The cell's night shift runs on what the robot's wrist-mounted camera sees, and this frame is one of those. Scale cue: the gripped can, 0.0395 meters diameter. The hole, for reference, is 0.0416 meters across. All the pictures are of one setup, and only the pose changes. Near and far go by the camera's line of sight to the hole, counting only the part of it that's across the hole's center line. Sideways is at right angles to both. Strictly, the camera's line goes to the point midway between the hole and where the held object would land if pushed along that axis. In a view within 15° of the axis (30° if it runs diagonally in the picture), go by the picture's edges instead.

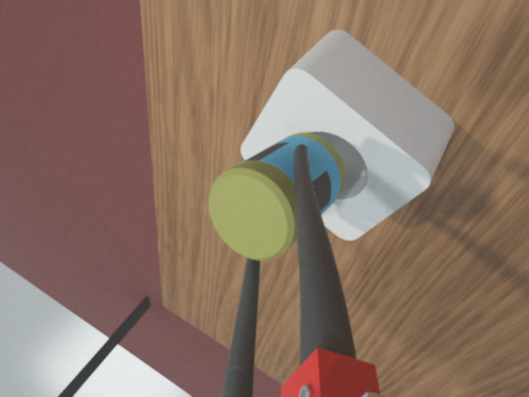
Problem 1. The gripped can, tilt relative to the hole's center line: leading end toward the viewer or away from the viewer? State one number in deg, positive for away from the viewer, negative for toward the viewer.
+16

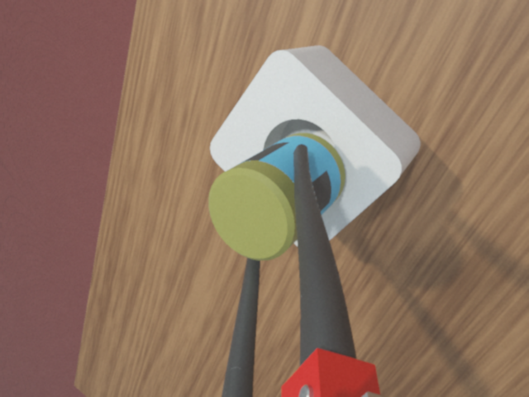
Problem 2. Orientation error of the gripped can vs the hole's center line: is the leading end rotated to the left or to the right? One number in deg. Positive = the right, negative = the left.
+1
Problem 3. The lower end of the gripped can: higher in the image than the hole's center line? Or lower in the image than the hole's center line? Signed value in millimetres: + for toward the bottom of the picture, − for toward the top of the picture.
+4.1
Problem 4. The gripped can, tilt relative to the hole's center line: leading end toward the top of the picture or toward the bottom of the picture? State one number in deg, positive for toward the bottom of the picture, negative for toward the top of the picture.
-2

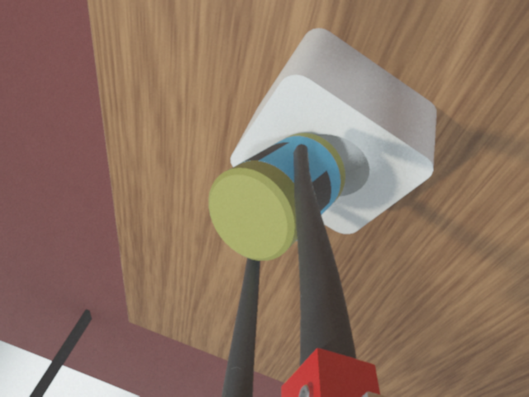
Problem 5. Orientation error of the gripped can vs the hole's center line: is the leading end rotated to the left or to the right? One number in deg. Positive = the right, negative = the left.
+16
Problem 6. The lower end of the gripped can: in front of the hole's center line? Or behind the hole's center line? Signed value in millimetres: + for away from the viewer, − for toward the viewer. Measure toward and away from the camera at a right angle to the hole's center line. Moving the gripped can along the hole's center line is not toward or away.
-1.5
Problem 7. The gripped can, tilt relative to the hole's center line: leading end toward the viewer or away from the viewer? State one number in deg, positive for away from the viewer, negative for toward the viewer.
+17

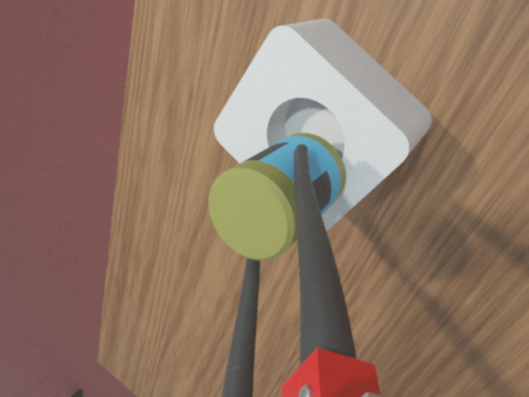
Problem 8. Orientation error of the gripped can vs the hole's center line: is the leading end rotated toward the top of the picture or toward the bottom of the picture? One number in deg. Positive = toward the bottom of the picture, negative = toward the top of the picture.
+1
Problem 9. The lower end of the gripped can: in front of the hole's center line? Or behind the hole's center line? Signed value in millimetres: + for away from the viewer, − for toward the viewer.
+7.3
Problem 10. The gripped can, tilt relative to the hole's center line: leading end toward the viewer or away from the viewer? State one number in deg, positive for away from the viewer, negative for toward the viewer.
+2

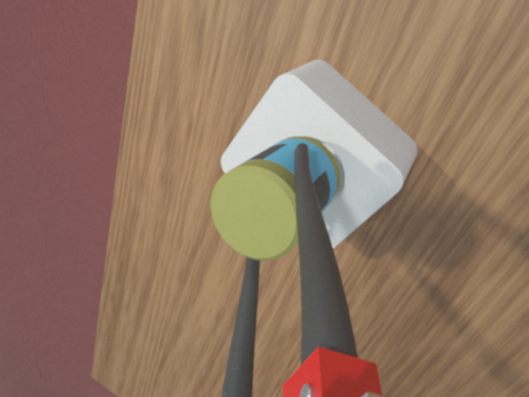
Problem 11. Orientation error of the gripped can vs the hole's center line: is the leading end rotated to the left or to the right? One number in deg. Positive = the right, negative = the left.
-2
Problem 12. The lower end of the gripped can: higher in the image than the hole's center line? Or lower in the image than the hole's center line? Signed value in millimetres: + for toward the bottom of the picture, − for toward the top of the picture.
-6.2
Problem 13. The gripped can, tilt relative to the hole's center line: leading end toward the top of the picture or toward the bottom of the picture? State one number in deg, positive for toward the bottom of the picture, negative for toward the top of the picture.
+5
